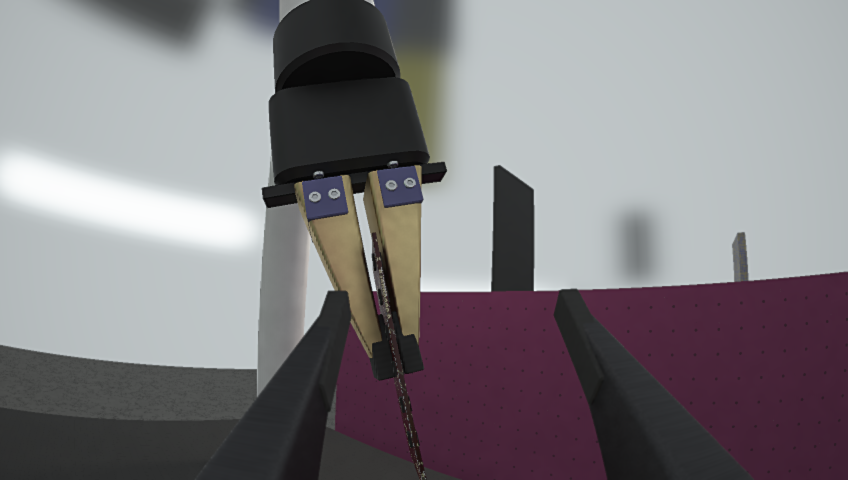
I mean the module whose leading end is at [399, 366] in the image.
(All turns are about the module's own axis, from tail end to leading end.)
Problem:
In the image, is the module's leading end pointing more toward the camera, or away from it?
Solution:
toward

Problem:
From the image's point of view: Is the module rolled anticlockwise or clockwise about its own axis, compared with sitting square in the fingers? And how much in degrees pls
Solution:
2.3° clockwise
